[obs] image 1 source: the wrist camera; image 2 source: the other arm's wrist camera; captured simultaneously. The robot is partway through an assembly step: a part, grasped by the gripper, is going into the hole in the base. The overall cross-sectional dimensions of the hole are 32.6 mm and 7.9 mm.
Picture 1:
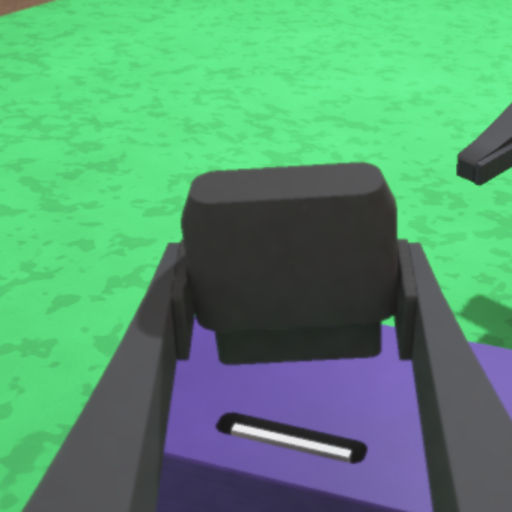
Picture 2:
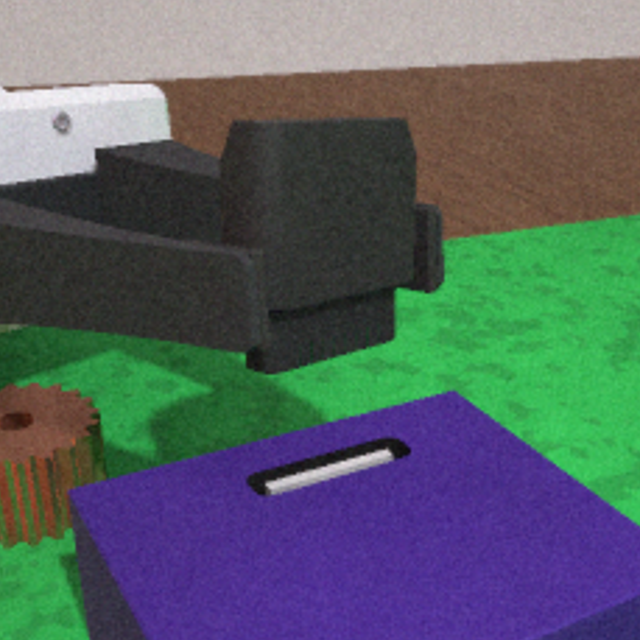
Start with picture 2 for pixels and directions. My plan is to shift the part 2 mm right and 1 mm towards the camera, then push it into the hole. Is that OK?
Not yet. Tilt the part's back end 10° towards the camera, pivoting on its lower end. Roll it 17° clockwise, as seen from its back end. Then make that move, and guide it straight in.
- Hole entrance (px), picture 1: (290, 437)
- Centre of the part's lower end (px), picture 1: (299, 349)
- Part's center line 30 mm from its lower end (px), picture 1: (289, 222)
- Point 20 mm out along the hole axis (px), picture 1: (295, 357)
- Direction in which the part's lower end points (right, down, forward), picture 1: [0.07, 0.81, 0.59]
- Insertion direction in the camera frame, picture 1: [-0.05, 0.88, 0.47]
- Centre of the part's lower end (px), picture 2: (324, 352)
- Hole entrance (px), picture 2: (331, 464)
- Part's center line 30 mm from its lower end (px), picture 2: (324, 173)
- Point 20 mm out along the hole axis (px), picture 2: (333, 368)
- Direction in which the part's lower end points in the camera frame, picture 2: [-0.01, 0.94, 0.34]
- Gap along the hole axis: 23 mm
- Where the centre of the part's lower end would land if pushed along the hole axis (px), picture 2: (322, 463)
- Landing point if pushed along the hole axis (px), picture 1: (294, 441)
